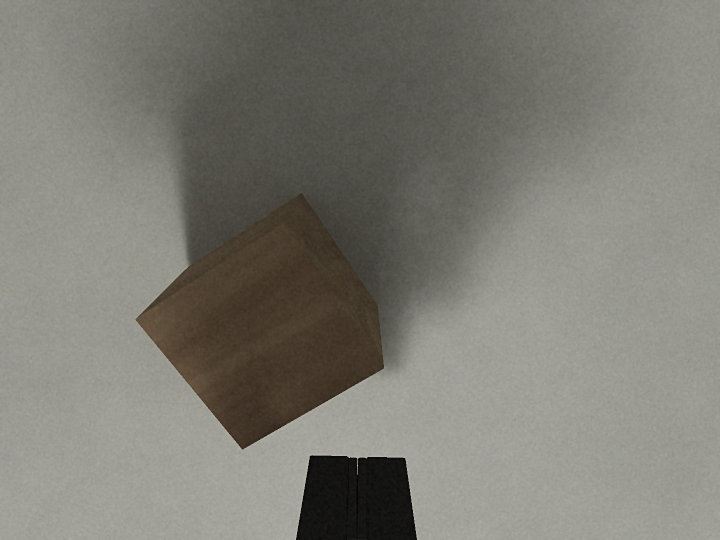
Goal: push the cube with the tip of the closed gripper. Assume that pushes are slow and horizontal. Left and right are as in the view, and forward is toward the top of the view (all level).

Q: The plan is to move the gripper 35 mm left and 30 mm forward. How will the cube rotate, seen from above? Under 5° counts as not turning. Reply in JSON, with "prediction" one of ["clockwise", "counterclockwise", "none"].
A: {"prediction": "clockwise"}
